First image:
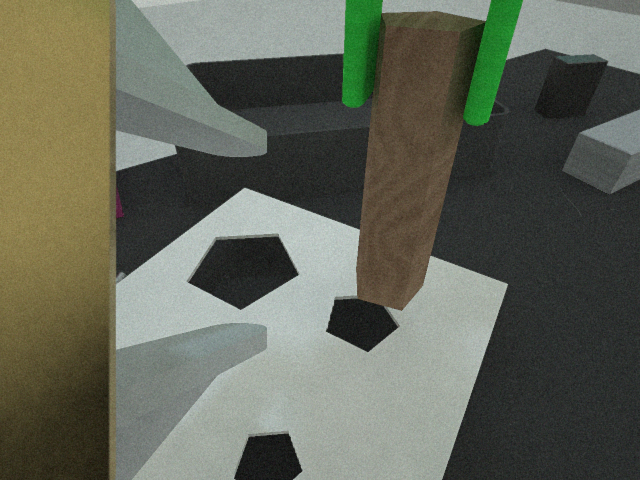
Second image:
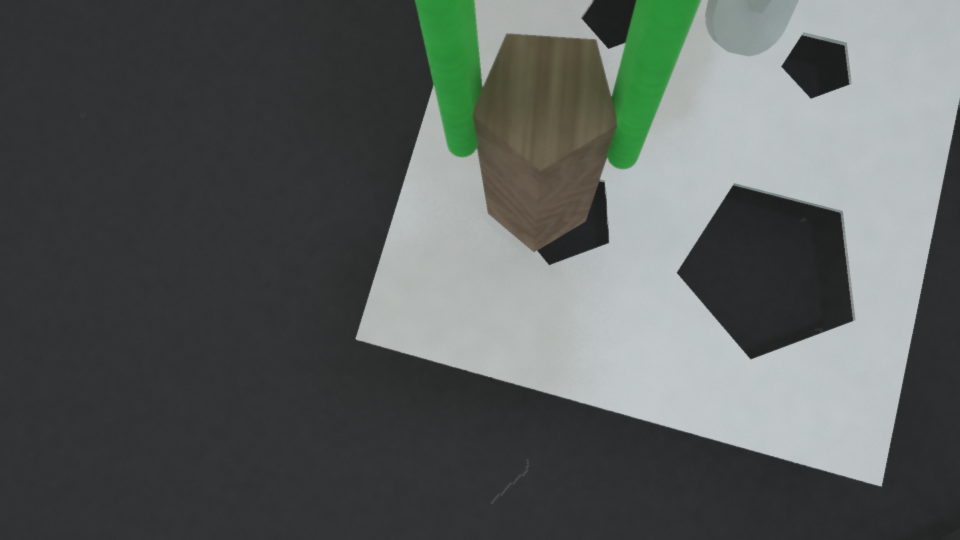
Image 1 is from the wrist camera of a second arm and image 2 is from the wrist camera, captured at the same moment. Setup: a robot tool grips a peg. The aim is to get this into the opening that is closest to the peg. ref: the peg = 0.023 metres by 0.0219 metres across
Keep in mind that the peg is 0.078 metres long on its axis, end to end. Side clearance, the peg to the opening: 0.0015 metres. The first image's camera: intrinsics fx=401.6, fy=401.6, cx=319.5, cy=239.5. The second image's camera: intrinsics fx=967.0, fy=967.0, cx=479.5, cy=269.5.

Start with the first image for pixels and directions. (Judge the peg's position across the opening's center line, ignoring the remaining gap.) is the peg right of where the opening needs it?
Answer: yes
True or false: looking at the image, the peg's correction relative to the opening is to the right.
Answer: False
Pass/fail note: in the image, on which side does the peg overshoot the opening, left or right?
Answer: Right
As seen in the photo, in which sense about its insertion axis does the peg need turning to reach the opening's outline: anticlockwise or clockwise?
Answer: clockwise
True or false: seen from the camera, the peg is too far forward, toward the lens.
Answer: False
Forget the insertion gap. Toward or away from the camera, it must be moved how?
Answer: Toward the camera
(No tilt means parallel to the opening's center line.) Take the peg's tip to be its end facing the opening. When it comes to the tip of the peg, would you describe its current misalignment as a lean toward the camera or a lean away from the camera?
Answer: Toward
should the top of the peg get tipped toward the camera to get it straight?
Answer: yes
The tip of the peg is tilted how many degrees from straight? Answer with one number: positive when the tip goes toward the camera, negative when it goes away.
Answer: +3°
